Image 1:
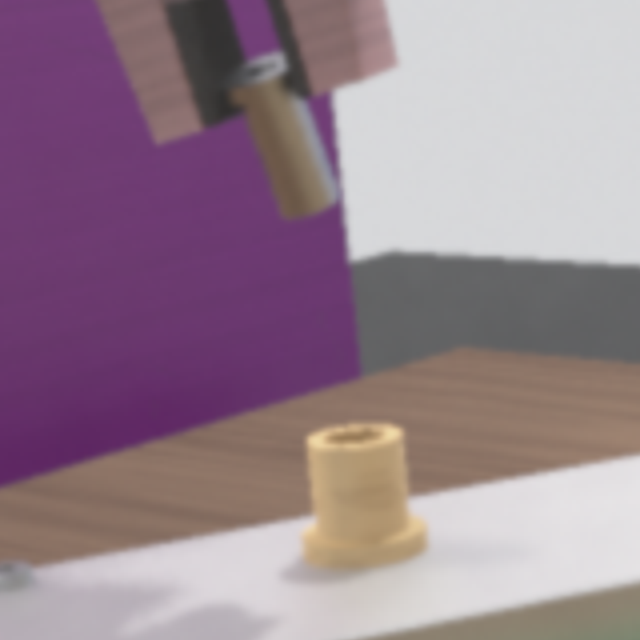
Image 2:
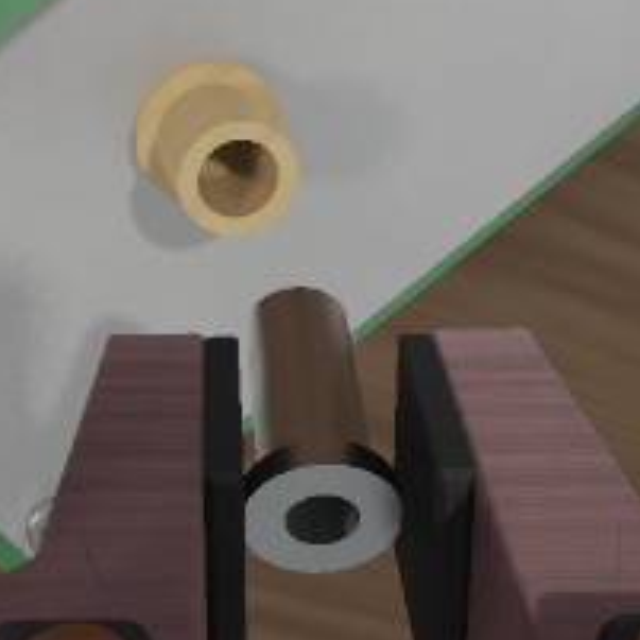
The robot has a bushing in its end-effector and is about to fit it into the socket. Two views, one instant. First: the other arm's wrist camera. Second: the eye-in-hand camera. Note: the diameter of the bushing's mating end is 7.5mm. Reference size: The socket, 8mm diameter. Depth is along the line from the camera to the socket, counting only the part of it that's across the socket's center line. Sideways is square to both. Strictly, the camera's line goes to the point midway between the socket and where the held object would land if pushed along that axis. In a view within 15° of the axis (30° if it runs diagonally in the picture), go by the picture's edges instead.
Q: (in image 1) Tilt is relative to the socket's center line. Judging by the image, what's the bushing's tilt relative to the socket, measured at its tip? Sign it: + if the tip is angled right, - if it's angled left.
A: 14°
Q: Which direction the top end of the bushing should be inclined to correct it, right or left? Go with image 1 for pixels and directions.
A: It should be inclined to the right.
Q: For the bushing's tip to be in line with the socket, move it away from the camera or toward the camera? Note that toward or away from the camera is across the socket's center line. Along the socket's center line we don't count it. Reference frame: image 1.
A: toward
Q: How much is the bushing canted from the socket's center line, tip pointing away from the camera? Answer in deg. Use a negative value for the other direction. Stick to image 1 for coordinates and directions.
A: 11
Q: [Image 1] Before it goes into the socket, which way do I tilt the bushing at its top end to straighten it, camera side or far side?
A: Far side
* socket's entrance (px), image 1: (354, 436)
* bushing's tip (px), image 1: (310, 204)
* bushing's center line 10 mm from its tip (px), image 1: (281, 128)
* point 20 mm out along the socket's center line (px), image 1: (337, 275)
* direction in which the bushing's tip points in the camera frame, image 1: [0.33, 0.85, 0.41]
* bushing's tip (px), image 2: (296, 325)
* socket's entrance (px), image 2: (238, 179)
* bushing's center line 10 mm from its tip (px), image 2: (310, 429)
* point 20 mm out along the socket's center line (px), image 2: (296, 270)
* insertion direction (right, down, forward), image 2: [-0.20, -0.30, 0.93]
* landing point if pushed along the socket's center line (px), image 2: (213, 181)
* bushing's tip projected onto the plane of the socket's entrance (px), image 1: (335, 437)
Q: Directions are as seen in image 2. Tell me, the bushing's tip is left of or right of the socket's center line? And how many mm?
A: left, 2.2 mm
